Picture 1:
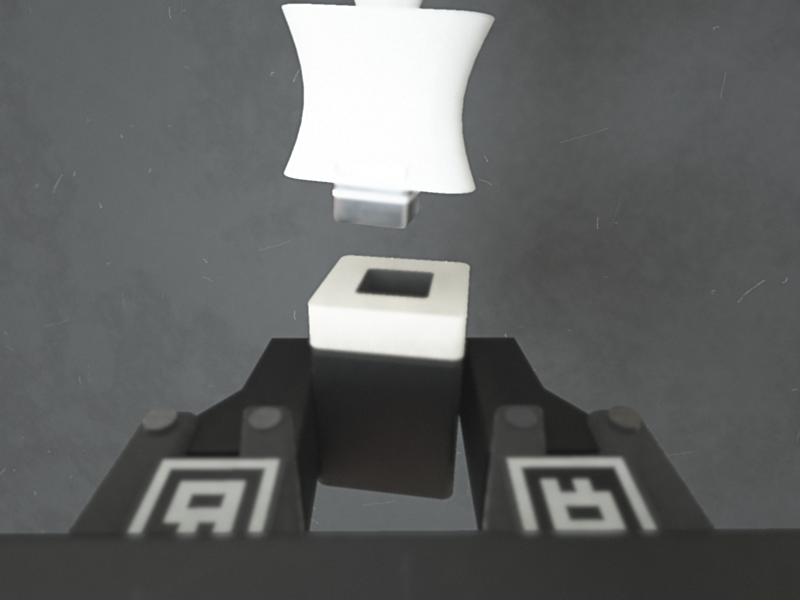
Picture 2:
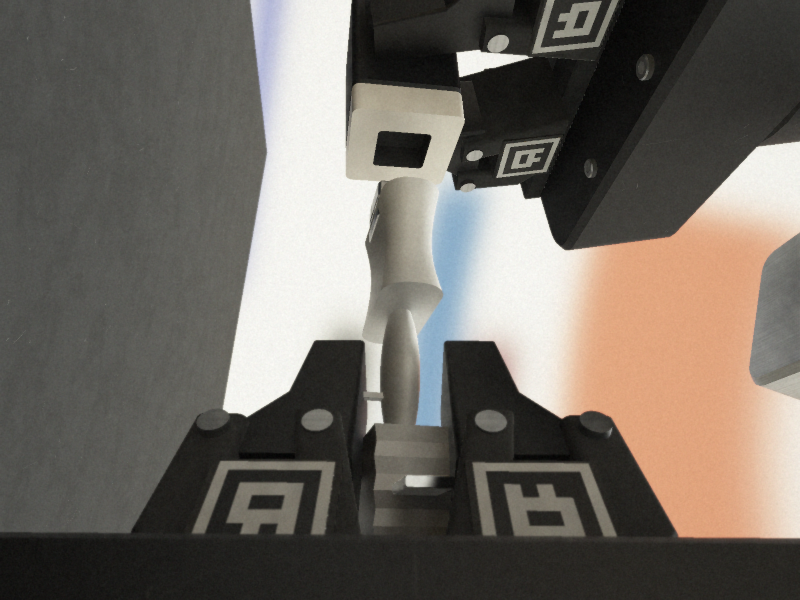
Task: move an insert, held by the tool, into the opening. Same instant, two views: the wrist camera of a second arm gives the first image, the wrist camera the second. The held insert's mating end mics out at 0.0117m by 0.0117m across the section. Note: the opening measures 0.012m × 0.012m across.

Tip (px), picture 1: (377, 217)
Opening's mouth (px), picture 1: (396, 282)
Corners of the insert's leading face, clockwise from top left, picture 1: (333, 220), (354, 207), (416, 214), (403, 228)
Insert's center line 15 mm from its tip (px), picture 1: (381, 120)
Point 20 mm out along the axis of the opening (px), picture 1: (398, 162)
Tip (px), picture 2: (399, 198)
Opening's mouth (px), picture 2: (401, 150)
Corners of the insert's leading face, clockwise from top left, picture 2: (379, 179), (429, 187), (416, 215), (370, 209)
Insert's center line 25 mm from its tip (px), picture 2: (399, 297)
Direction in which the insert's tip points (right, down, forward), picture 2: [0.00, -0.89, 0.45]
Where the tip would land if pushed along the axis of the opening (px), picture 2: (397, 159)
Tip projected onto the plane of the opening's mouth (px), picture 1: (377, 280)

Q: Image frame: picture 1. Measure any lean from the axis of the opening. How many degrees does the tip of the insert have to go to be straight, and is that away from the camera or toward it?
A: 2°, away from the camera

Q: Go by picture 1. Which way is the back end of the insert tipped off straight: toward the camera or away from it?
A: The back end is tipped away from the camera.

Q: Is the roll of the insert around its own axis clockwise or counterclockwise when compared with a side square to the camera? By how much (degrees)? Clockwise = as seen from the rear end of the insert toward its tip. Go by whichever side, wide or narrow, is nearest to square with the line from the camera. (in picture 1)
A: 14° clockwise

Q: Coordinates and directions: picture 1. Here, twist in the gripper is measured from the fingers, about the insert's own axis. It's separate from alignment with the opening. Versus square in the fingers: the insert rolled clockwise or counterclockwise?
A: Clockwise

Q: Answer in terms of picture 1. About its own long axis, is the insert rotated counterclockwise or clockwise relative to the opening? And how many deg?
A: 4° clockwise

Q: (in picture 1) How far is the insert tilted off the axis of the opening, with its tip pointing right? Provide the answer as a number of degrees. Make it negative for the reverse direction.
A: -2

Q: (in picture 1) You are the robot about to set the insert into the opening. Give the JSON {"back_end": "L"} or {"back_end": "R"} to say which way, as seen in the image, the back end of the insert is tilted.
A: {"back_end": "R"}

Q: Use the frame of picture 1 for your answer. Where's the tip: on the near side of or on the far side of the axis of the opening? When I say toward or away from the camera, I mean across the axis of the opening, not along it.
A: Far side

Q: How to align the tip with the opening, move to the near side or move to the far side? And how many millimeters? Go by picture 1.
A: 1.0 mm to the near side
